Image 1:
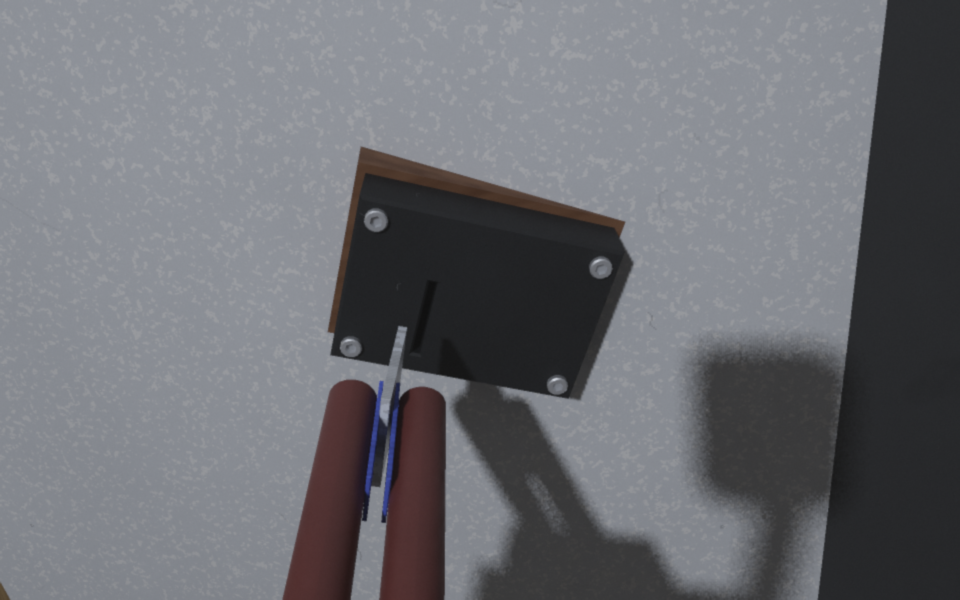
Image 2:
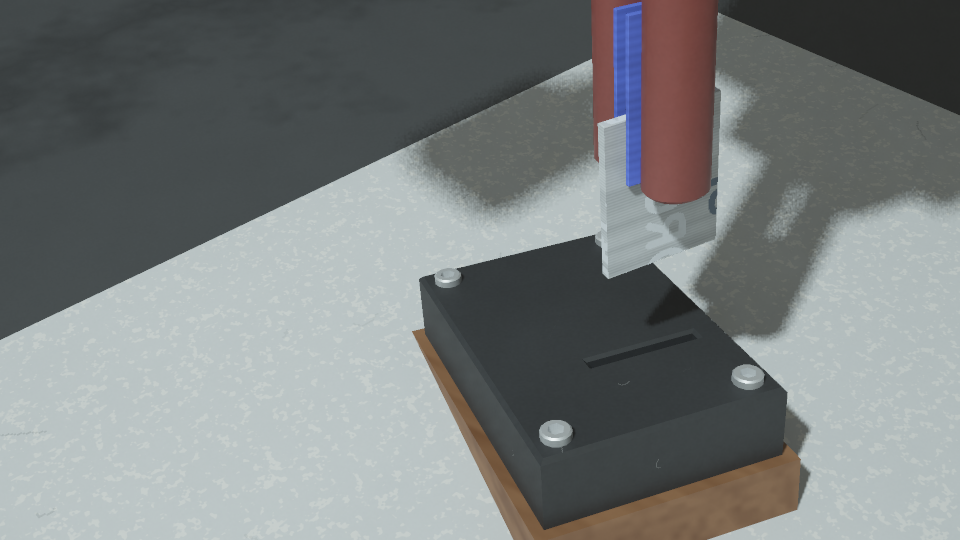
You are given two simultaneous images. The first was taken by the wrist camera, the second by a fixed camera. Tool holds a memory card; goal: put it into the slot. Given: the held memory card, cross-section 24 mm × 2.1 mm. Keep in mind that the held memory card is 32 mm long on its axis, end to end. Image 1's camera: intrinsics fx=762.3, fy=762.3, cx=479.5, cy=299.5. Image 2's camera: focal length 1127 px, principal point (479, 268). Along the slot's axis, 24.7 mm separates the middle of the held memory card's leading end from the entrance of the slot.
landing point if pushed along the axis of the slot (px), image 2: (658, 363)
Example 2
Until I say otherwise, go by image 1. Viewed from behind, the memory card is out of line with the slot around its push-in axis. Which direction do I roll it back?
Clockwise
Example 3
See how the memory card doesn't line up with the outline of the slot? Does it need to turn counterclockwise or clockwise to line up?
clockwise
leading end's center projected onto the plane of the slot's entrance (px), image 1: (403, 316)
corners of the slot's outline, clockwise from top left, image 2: (586, 359), (692, 330), (698, 336), (591, 366)
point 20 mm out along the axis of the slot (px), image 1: (422, 359)
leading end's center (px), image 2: (659, 256)
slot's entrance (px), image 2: (642, 348)
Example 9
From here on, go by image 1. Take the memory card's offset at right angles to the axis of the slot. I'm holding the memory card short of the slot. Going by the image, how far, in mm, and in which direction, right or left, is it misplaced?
6.0 mm, left
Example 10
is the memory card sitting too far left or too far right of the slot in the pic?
too far left
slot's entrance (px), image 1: (424, 319)
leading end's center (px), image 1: (398, 367)
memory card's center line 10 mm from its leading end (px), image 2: (660, 212)
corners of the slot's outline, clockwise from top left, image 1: (429, 282), (437, 283), (419, 355), (411, 353)
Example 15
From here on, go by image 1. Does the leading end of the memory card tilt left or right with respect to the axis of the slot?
right
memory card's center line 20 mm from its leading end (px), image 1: (387, 412)
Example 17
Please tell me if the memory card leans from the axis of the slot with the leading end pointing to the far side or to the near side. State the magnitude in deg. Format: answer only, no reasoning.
3° to the far side
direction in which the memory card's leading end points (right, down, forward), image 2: [0.09, 0.81, 0.57]
